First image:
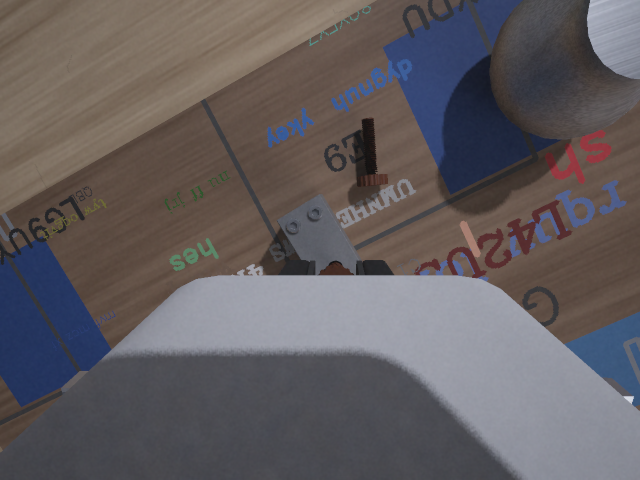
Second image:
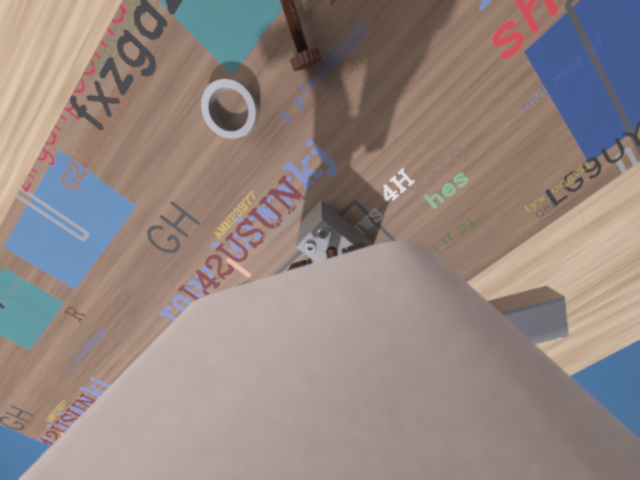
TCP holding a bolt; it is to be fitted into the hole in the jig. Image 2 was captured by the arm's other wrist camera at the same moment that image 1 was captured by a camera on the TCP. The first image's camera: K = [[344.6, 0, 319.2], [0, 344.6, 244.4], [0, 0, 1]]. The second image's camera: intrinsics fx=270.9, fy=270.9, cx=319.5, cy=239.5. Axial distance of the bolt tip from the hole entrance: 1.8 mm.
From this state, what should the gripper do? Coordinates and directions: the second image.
It's lined up and straight, so push it straight in.
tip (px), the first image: (335, 269)
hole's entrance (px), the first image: (335, 268)
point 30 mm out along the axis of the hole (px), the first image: (335, 287)
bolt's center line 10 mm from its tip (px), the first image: (335, 274)
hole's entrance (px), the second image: (331, 252)
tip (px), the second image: (331, 253)
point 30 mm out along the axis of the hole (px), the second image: (334, 284)
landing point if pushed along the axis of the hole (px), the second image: (331, 252)
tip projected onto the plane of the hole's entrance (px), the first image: (335, 268)
